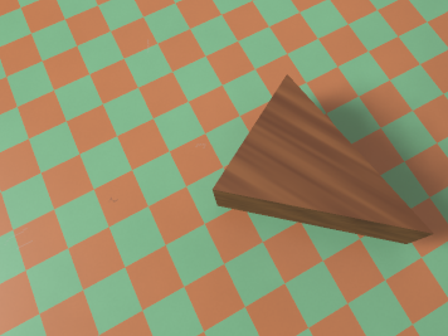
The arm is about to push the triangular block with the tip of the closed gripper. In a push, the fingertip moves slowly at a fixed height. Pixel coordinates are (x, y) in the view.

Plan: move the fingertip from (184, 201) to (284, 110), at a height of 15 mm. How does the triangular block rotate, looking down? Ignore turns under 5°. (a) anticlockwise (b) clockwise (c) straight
b
